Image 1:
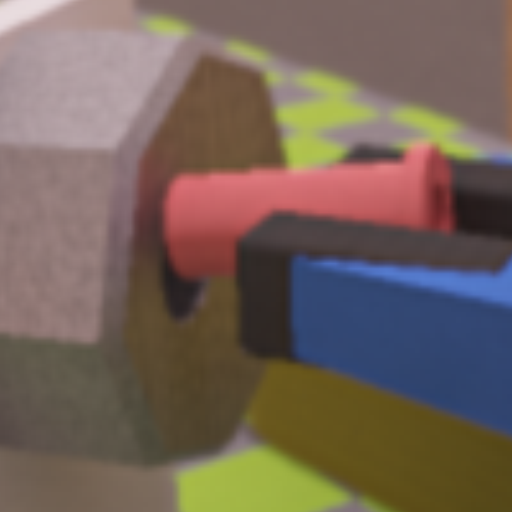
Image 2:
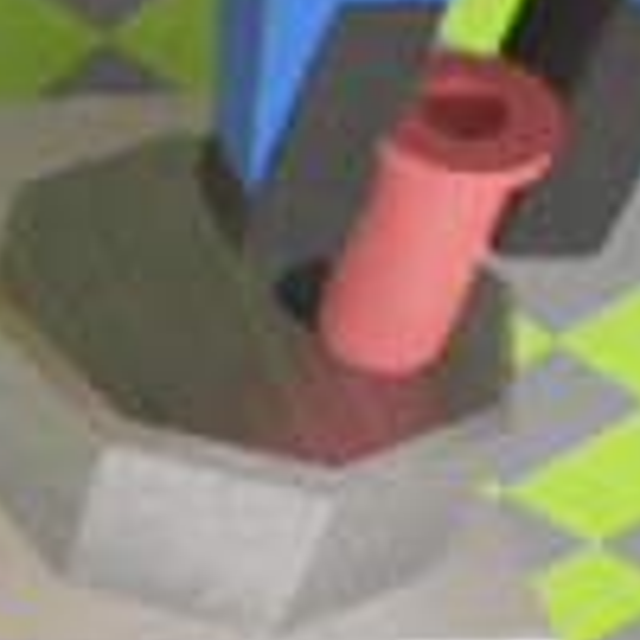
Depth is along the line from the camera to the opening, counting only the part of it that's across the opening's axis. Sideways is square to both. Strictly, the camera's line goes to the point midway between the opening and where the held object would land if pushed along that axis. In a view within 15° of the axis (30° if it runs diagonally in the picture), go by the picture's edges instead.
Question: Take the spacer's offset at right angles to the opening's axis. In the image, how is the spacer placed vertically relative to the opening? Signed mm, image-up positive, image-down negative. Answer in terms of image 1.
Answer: +3.8 mm
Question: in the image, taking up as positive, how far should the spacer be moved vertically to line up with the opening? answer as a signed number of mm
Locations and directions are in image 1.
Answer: -3.8 mm
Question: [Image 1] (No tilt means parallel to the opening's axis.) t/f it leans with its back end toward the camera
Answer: false
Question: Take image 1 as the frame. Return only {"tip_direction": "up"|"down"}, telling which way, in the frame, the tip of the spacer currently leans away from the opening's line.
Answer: {"tip_direction": "down"}
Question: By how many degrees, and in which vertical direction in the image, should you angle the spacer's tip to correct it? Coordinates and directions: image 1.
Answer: 7° up
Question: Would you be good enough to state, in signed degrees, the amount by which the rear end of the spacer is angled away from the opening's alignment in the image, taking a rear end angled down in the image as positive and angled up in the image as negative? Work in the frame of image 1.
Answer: -7°
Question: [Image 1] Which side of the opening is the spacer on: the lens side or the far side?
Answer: the lens side
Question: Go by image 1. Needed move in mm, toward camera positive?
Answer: -3.1 mm
